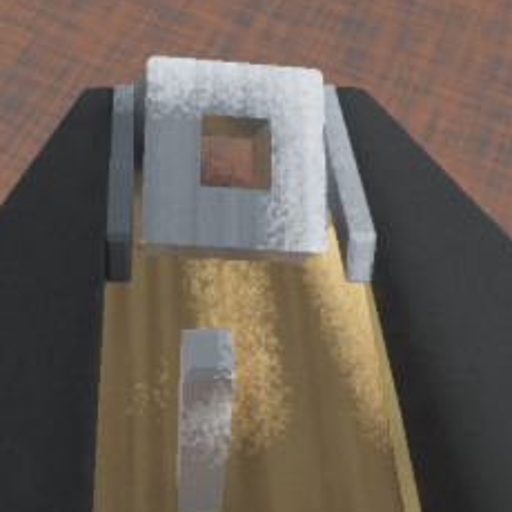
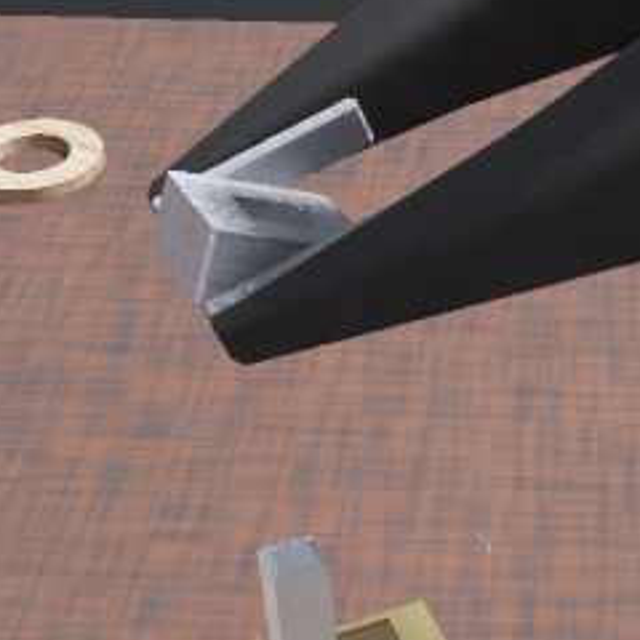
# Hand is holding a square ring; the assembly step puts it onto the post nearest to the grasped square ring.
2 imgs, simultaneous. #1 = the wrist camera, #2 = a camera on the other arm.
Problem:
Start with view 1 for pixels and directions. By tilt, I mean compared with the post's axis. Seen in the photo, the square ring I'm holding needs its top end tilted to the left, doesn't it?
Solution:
Yes
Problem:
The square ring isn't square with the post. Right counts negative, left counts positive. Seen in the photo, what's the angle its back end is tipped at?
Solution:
-11°
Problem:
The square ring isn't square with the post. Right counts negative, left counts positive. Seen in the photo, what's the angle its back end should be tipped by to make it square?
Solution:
11°
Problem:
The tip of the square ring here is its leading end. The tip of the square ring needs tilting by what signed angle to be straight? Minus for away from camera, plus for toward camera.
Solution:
+22°
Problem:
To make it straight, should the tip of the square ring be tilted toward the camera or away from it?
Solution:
The tip should be tilted 22° toward the camera.
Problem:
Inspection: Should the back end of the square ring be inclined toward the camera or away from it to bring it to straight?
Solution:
The back end should be inclined 22° away from the camera.
